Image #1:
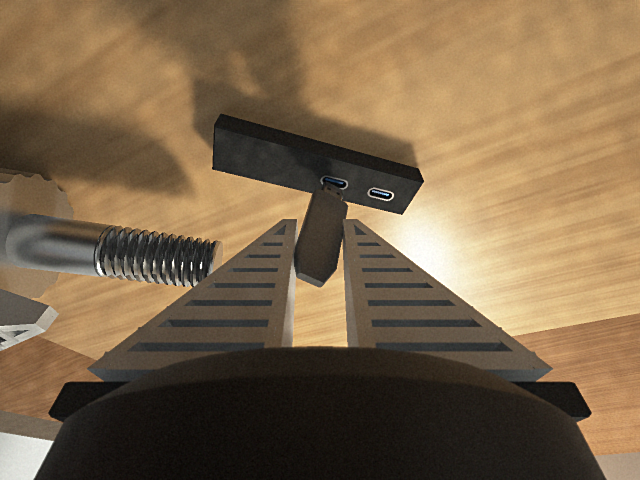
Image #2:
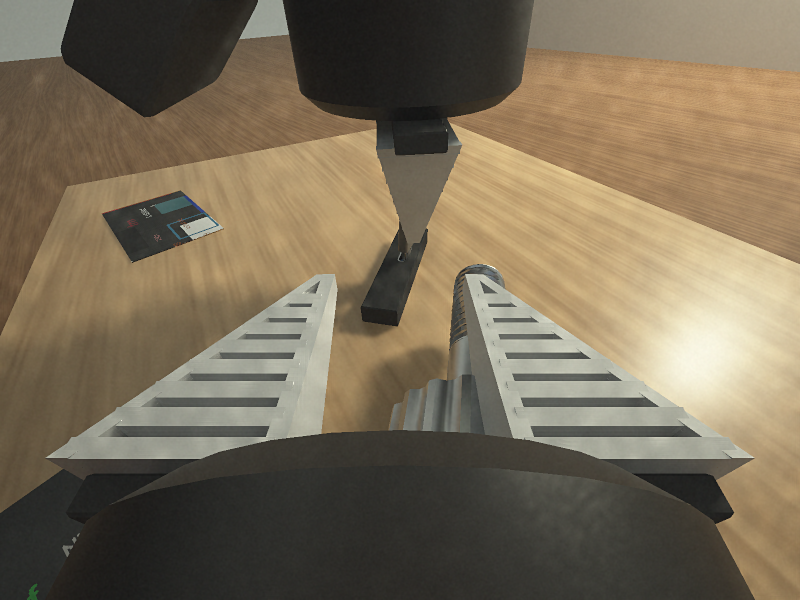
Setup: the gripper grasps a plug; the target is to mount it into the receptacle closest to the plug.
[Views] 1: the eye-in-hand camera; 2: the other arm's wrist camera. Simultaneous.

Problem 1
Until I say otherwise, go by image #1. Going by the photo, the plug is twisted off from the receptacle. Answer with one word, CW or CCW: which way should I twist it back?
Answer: CCW
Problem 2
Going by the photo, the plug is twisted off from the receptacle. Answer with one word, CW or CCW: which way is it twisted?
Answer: CW
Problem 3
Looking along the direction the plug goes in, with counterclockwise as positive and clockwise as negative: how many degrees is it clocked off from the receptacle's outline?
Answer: -11°
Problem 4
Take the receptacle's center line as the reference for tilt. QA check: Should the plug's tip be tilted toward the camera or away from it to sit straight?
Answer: The tip should be tilted 3° away from the camera.
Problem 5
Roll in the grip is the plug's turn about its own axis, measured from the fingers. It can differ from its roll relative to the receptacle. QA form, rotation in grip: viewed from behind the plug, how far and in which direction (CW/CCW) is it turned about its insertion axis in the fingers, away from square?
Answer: 27° CW
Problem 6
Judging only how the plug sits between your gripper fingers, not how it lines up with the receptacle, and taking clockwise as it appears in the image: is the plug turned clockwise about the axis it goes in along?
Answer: Yes
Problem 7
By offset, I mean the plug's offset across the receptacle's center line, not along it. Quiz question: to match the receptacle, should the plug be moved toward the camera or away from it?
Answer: Toward it
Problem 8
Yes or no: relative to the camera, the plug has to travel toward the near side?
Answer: Yes
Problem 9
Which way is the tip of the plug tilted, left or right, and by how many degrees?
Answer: Right, 11 degrees
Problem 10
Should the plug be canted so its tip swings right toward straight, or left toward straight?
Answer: Left
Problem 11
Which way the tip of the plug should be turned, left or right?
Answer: It should be turned to the left.
